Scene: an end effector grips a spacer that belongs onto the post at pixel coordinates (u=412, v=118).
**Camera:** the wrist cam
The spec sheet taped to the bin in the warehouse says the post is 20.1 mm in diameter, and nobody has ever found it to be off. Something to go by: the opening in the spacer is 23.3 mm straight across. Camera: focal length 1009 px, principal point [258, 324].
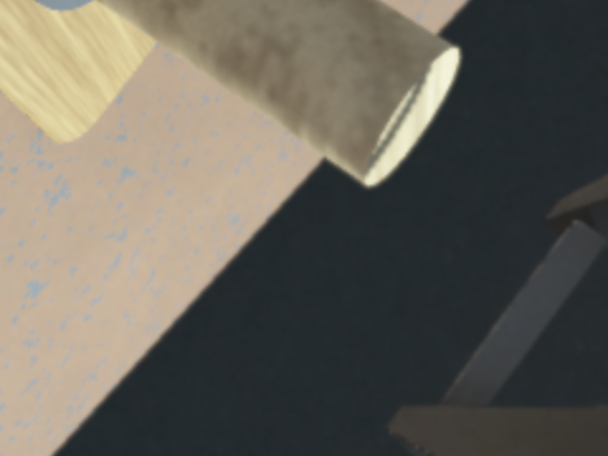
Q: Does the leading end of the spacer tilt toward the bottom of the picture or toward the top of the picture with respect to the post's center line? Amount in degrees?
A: 0°
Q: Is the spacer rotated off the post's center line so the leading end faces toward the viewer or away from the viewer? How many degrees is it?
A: 0°
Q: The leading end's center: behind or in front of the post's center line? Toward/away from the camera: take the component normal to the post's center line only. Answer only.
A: in front
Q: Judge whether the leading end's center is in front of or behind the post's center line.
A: in front
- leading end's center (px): [499, 324]
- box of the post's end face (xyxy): [364, 48, 459, 185]
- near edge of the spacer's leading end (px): [492, 329]
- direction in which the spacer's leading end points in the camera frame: [-0.79, -0.58, 0.21]
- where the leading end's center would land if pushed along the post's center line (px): [334, 209]
